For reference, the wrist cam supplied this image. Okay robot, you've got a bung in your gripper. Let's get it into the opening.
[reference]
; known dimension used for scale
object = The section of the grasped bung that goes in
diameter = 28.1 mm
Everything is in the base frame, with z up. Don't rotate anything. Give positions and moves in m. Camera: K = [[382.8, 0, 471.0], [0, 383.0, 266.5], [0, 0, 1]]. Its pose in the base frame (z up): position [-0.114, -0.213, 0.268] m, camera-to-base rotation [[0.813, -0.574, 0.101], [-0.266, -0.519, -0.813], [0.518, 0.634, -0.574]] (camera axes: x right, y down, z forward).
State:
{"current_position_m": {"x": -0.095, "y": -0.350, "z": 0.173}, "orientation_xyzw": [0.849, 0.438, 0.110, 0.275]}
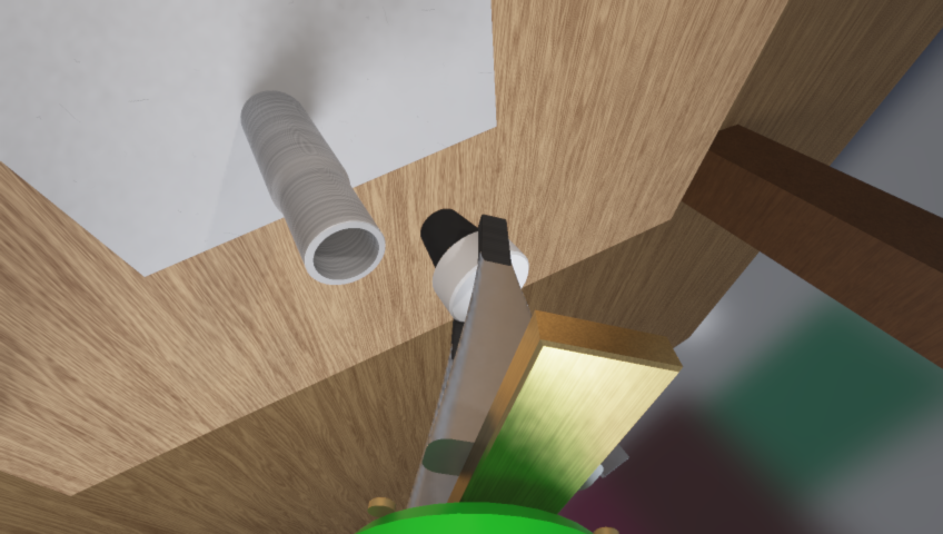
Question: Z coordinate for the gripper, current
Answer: 0.173
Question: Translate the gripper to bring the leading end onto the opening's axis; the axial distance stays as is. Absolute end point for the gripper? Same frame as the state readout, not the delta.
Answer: {"x": -0.137, "y": -0.334, "z": 0.173}
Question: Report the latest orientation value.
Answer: [0.849, 0.438, 0.110, 0.275]
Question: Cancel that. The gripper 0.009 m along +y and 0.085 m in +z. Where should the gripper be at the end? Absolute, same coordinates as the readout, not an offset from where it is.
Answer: {"x": -0.095, "y": -0.341, "z": 0.258}
